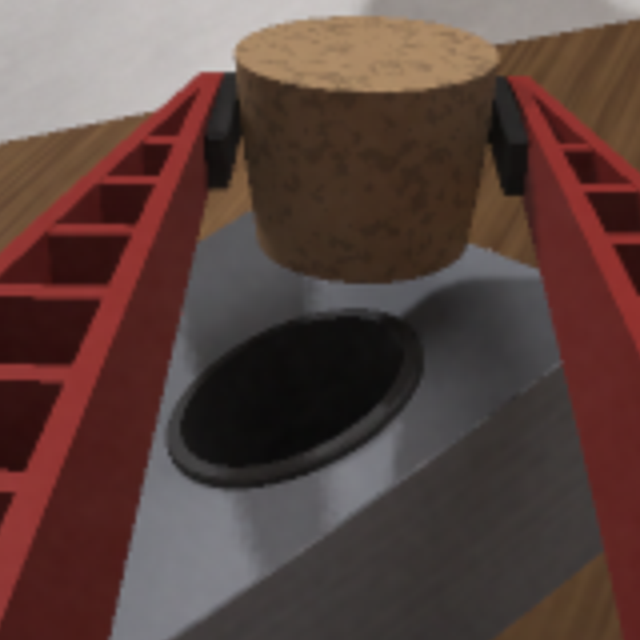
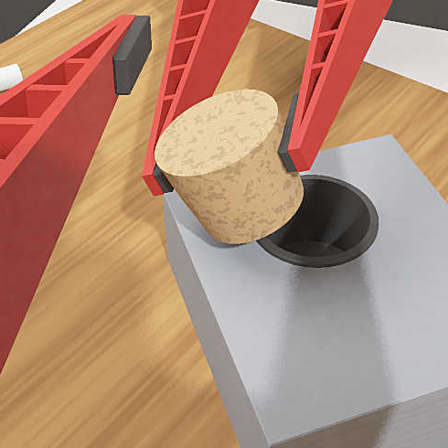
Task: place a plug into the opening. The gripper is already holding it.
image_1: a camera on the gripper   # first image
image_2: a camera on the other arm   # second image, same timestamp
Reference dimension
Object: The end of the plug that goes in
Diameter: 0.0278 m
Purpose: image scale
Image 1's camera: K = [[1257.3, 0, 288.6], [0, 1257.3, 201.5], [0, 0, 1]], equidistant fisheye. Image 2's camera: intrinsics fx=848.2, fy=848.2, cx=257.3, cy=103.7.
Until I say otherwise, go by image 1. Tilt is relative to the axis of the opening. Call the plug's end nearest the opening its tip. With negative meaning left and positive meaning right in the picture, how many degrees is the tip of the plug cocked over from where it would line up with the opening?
-22°
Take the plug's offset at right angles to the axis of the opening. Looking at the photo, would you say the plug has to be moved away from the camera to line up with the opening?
No
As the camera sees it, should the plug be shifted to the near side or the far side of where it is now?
the near side
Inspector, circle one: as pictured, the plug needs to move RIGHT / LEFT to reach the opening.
Left
